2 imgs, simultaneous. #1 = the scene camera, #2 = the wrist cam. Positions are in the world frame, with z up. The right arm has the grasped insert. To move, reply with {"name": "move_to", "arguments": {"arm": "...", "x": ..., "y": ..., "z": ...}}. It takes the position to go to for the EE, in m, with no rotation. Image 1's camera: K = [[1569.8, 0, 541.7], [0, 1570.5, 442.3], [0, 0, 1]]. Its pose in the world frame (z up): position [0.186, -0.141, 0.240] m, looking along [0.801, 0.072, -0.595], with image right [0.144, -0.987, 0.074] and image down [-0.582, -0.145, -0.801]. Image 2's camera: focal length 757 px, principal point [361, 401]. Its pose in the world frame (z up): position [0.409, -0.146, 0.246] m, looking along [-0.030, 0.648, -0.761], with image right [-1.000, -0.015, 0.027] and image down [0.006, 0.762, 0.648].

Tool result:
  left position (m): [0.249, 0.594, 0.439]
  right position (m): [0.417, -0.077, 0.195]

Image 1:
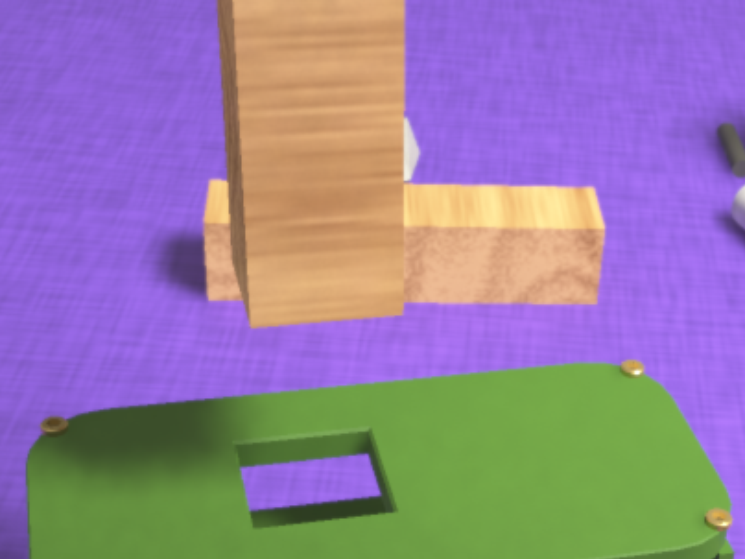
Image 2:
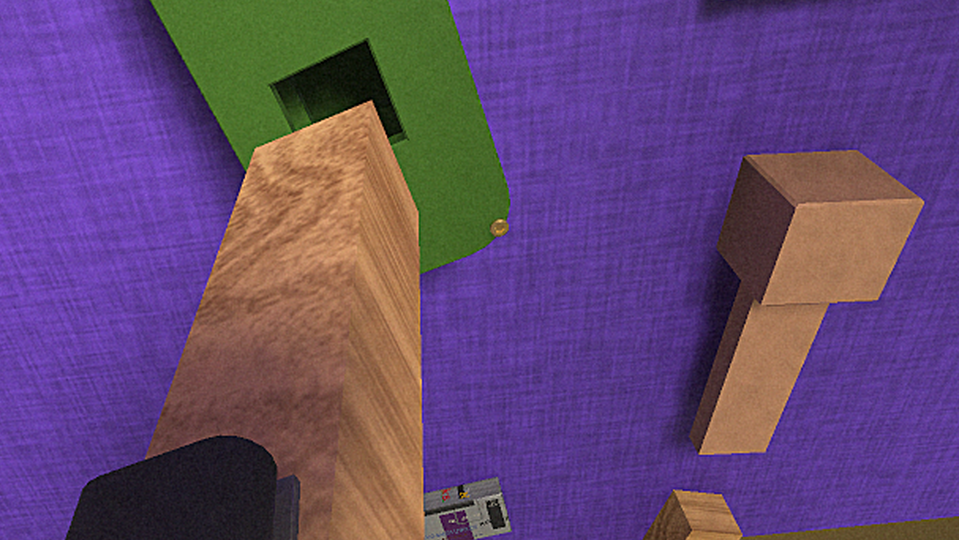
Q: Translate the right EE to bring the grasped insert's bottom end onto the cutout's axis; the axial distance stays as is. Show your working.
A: Now at [0.417, -0.077, 0.195]
Move by [0.000, 0.001, 0.000]
x: 0.417 + 0.000 = 0.417
y: -0.077 + 0.001 = -0.076
z: 0.195 + 0.000 = 0.195
Answer: {"name": "move_to", "arguments": {"arm": "right", "x": 0.417, "y": -0.076, "z": 0.195}}

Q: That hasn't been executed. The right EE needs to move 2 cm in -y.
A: {"name": "move_to", "arguments": {"arm": "right", "x": 0.417, "y": -0.097, "z": 0.195}}
